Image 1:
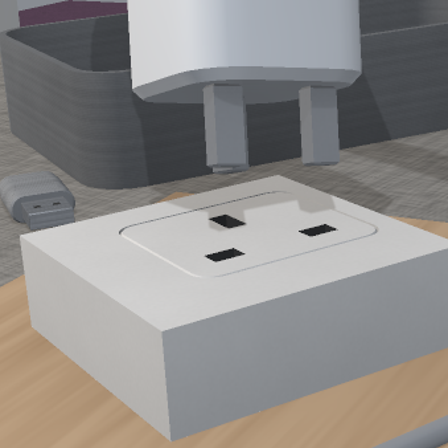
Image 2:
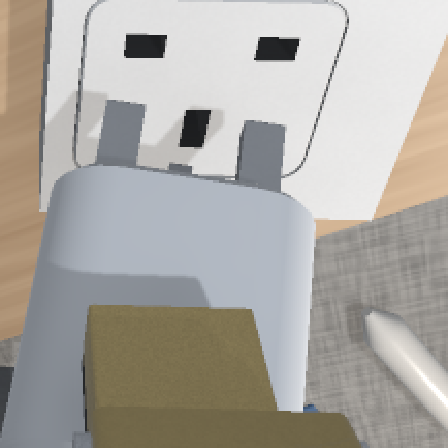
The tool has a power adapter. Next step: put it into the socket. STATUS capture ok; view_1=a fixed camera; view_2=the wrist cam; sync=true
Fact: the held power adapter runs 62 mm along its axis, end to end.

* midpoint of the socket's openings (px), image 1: (246, 230)
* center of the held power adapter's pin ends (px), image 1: (249, 170)
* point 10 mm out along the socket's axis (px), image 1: (244, 182)
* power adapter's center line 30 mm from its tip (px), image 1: (242, 20)
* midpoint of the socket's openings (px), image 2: (201, 94)
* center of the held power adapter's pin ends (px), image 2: (184, 151)
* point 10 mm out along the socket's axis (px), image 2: (208, 130)
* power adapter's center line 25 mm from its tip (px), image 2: (166, 281)
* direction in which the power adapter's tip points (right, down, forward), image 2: [0.20, -0.88, 0.43]
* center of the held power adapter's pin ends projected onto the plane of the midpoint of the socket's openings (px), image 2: (177, 110)
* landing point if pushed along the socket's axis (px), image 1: (252, 222)
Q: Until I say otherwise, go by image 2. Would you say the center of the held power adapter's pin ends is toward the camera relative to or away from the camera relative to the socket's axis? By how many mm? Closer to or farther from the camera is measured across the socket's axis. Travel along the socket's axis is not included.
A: away, 2.3 mm
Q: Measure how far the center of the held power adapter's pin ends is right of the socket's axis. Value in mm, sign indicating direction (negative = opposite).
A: -4.5
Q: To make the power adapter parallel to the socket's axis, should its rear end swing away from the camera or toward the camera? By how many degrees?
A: toward, 13°
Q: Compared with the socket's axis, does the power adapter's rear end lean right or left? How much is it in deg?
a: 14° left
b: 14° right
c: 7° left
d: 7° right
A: a
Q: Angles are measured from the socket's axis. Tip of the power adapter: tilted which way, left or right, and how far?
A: 14° to the right
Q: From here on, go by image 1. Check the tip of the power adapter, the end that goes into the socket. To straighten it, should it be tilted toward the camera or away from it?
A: Away from it
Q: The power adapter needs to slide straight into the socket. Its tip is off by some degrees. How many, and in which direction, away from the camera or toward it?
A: 19 degrees, toward the camera.
